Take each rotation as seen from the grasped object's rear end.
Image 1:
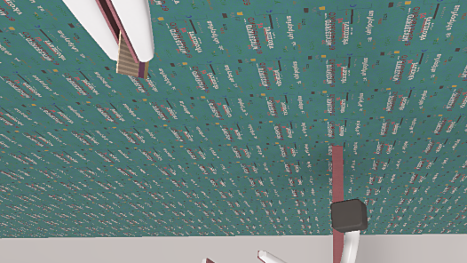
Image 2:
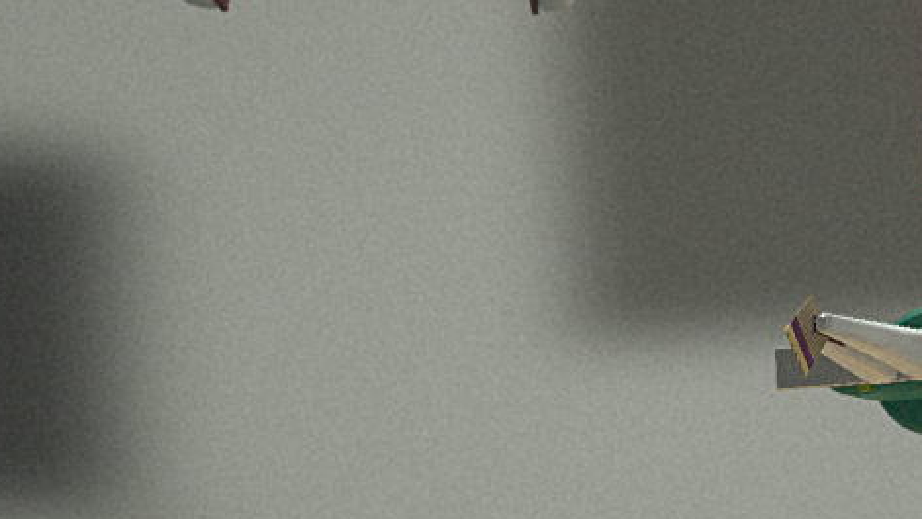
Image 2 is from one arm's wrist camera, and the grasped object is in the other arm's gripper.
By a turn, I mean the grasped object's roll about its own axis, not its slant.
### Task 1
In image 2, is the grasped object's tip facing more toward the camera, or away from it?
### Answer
toward
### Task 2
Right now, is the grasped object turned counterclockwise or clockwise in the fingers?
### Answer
clockwise
